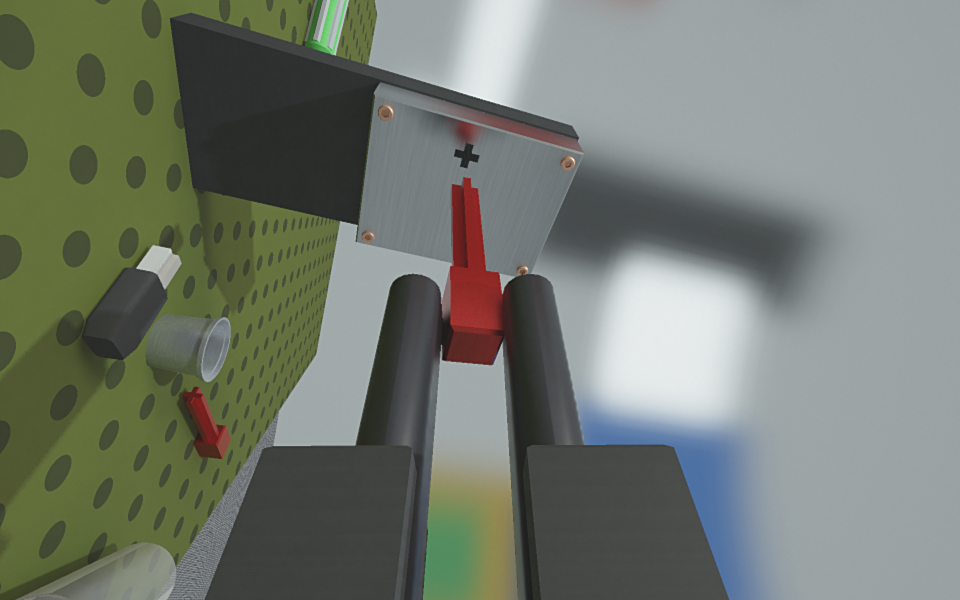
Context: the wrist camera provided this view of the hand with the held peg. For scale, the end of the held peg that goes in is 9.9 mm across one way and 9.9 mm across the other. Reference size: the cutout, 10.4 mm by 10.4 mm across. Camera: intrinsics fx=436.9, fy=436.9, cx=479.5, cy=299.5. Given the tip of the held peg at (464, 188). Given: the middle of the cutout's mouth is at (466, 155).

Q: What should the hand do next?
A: Swing the held peg's tail end 5.6° nearer to the camera, pivoting on its tip. Roll it 3.3° clockwise, as seen from its tail end. Shift the held peg 1 mm to the right and 2 mm nearer to the camera. Then slide it straight in.
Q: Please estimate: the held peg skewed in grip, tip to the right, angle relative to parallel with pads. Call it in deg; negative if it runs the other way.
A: -2.7
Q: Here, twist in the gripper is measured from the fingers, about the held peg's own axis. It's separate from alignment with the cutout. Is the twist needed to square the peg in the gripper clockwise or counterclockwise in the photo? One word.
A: counterclockwise
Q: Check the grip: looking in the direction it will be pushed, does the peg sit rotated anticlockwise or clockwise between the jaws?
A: It sits rotated clockwise between the jaws.
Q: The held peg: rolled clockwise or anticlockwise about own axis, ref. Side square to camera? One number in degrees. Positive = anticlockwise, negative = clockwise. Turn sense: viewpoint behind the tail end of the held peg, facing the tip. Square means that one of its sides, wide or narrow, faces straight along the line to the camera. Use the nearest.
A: -14.2
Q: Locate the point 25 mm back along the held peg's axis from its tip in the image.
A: (466, 228)
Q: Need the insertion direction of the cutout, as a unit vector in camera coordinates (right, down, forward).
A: [-0.03, -0.63, 0.77]
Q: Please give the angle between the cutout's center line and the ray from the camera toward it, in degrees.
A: 21.0
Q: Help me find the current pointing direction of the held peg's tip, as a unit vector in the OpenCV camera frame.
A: [-0.06, -0.71, 0.71]
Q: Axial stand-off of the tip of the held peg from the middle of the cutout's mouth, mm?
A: 26 mm
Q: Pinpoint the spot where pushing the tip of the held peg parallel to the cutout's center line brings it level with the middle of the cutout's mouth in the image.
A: (464, 161)
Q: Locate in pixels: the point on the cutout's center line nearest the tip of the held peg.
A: (466, 183)
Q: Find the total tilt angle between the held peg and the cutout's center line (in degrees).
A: 5.9
